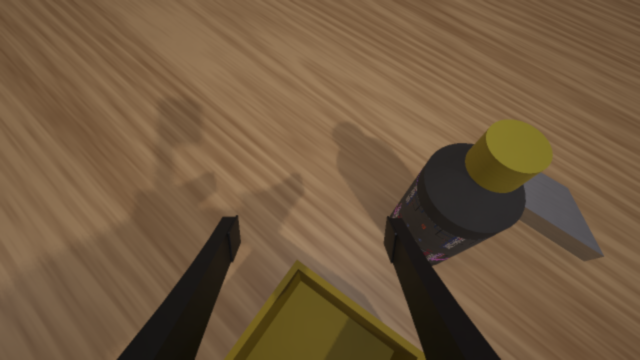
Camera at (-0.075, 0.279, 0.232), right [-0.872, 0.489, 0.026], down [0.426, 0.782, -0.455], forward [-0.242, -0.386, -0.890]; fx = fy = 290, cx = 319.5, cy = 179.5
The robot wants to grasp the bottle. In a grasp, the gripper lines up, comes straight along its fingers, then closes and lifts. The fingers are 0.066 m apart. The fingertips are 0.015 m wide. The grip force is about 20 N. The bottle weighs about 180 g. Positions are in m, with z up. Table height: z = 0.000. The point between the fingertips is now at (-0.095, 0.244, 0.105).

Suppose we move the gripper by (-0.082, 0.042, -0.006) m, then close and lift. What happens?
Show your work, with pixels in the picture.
Open fingertips: (435, 227) and (569, 228)
Their height above the table: 0.099 m
Way in: clear.
Between the pads: nothing. They close 0.005 m short of it.
Answer: The fingers miss it, and close on air.
